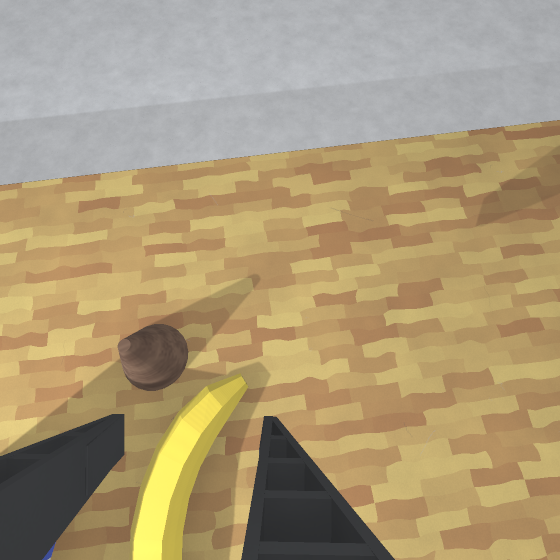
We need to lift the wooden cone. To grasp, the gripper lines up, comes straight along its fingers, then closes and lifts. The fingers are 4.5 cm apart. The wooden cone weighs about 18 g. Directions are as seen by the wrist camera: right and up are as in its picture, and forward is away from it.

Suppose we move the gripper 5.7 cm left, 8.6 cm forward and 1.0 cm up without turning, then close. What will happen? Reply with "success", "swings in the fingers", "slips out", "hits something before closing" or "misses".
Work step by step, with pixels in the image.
Open fingertips: [93, 349] and [171, 350]
Their height above the table: 4.0 cm
Way in: clear.
The fingers overlap it by 0.9 cm from their tips.
Width at the pads: 1.3 cm
Once gripped, the pads press on it about 25° from head-on.
Weight: about 18 g
Center of mass: [147, 353]
The pads can hold that.
Answer: success

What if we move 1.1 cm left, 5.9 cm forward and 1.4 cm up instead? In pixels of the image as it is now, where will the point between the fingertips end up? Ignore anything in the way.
[202, 352]

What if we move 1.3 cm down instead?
[194, 475]

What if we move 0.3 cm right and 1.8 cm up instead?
[202, 378]
